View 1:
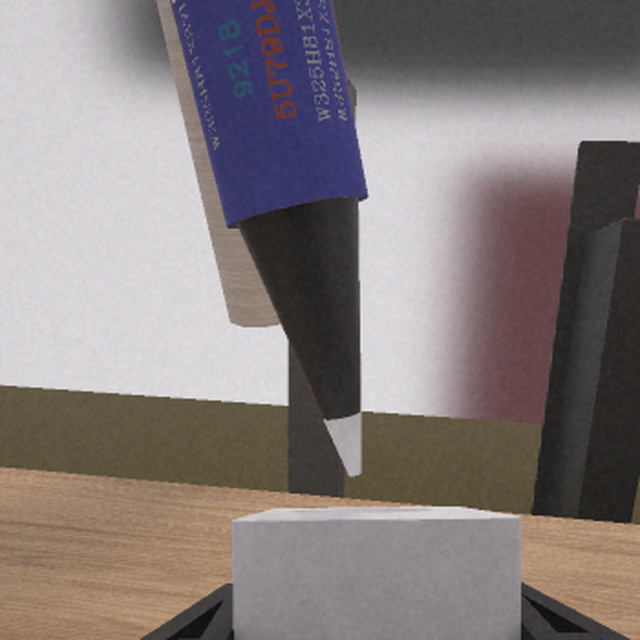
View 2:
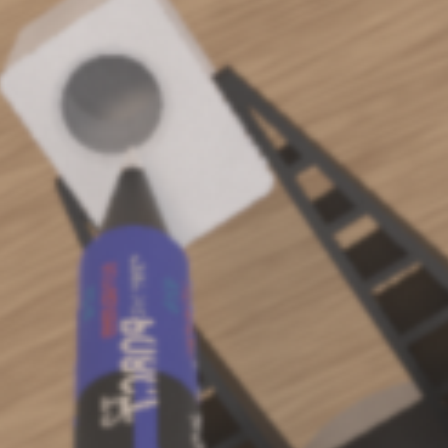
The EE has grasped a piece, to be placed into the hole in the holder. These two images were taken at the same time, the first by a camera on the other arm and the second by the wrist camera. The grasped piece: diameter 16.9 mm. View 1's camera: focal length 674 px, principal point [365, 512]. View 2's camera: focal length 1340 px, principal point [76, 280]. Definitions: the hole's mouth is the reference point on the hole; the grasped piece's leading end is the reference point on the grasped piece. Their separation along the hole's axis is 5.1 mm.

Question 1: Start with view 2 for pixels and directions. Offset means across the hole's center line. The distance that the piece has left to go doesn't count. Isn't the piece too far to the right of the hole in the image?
Yes

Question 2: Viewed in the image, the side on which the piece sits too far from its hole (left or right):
Right

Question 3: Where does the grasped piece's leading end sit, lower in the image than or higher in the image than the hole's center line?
Lower

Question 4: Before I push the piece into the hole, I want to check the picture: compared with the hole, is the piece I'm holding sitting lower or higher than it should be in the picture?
lower

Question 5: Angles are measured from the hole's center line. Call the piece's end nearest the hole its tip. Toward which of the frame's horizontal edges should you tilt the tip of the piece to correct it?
Toward the bottom edge

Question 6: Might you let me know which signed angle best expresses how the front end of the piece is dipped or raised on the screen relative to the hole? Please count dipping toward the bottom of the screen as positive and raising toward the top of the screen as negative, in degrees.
-20°
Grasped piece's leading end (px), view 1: [355, 474]
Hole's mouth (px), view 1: [361, 510]
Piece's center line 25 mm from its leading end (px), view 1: [312, 278]
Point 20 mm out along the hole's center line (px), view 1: [359, 370]
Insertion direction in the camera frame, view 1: [0.01, 1.00, 0.03]
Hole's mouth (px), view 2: [111, 106]
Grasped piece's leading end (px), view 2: [131, 151]
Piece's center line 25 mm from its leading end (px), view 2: [133, 240]
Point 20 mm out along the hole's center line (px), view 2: [112, 131]
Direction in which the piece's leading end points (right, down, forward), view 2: [0.02, -0.63, 0.77]
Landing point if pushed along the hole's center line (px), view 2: [131, 144]
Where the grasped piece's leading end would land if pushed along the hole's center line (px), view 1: [355, 512]
